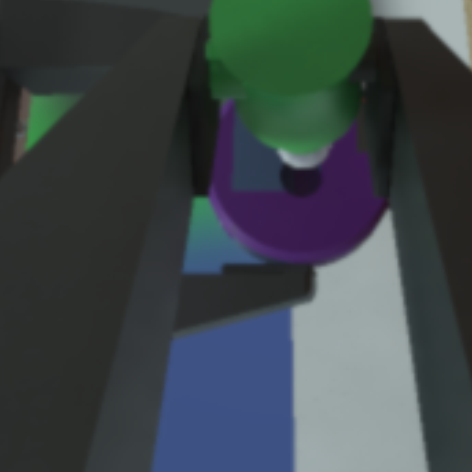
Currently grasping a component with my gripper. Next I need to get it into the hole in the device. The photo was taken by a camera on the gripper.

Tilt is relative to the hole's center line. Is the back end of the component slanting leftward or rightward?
It slants leftward.
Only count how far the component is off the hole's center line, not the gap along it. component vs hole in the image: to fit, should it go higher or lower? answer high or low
high
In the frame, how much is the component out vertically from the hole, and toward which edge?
4 mm, toward the bottom edge
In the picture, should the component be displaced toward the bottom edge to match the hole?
No
